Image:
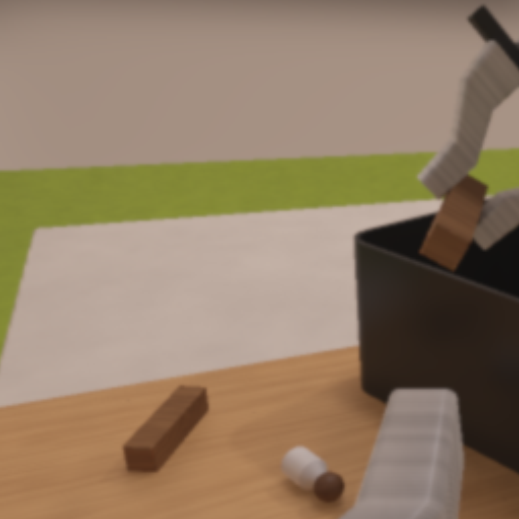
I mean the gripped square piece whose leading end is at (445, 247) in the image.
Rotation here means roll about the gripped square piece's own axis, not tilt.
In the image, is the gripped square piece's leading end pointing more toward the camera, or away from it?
Toward

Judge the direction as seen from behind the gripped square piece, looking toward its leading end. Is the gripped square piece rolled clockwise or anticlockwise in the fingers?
Clockwise

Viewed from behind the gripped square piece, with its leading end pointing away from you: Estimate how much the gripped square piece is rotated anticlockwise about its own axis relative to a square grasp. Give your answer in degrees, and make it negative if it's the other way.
-19

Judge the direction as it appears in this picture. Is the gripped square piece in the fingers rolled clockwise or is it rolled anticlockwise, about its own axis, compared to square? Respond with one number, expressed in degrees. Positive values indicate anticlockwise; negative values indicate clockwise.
19
